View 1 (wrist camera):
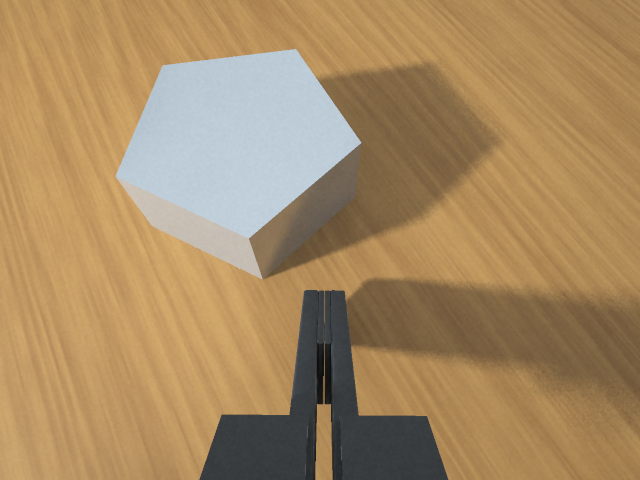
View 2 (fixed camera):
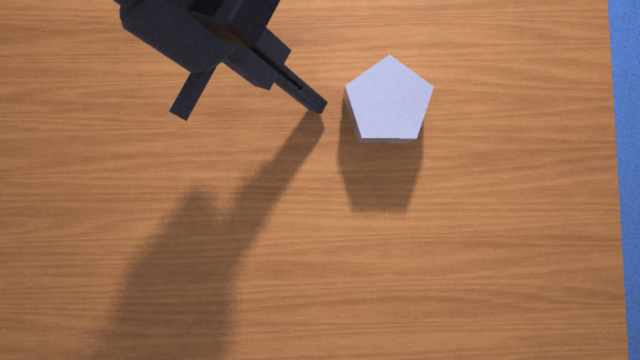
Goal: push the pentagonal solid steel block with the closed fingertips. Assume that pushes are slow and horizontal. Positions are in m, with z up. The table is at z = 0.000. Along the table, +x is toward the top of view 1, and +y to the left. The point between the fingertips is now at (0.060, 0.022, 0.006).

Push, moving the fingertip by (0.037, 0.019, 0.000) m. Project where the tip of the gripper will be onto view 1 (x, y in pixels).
(266, 208)

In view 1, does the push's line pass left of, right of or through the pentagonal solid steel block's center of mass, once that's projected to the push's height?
Through it

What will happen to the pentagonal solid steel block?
It slides along with almost no turn.
